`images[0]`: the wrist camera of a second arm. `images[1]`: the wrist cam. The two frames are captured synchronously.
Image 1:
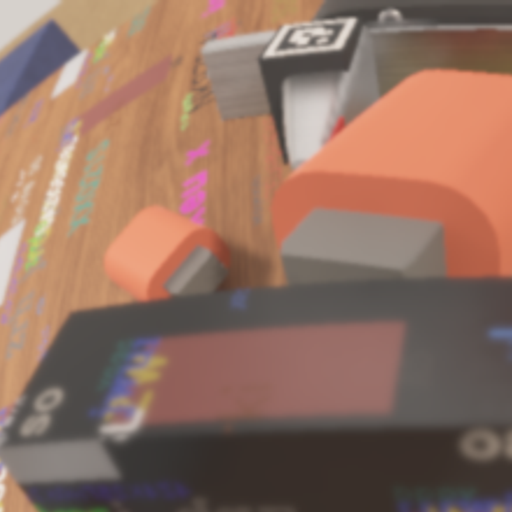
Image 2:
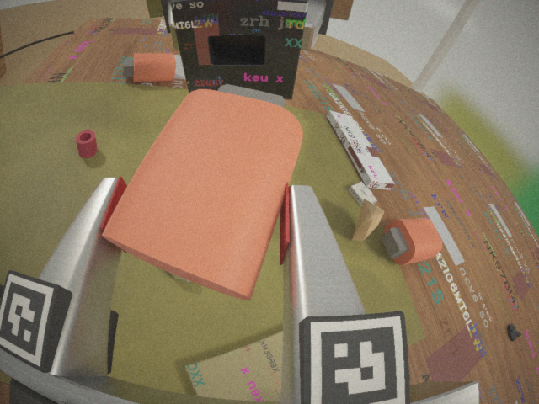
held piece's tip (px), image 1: [345, 295]
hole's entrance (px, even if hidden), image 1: [371, 463]
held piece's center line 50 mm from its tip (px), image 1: [477, 139]
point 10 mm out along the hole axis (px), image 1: [383, 394]
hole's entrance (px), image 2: [236, 51]
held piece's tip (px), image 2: [253, 103]
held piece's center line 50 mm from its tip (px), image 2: [178, 262]
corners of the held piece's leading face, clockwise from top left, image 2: [226, 83], [283, 96], [279, 122], [228, 109]
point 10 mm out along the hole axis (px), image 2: [234, 65]
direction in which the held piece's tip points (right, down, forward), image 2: [0.30, -0.85, 0.43]
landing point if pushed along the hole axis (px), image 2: [256, 51]
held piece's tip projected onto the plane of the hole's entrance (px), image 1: [300, 467]
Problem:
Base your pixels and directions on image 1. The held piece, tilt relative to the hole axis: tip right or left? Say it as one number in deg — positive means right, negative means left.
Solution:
-17
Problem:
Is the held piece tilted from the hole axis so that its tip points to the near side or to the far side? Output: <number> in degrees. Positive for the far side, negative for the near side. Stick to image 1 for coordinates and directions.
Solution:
7
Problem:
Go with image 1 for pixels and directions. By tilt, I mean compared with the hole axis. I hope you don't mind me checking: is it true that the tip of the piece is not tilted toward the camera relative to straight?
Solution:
Yes
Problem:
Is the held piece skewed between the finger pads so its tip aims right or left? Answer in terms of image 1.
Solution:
left
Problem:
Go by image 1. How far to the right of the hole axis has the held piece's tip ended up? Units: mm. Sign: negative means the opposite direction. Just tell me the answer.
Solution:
-7.0
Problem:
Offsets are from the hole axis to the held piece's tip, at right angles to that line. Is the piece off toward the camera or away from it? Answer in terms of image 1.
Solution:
away
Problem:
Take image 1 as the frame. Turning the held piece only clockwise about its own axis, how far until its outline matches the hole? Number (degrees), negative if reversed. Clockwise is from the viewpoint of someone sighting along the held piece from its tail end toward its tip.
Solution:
1
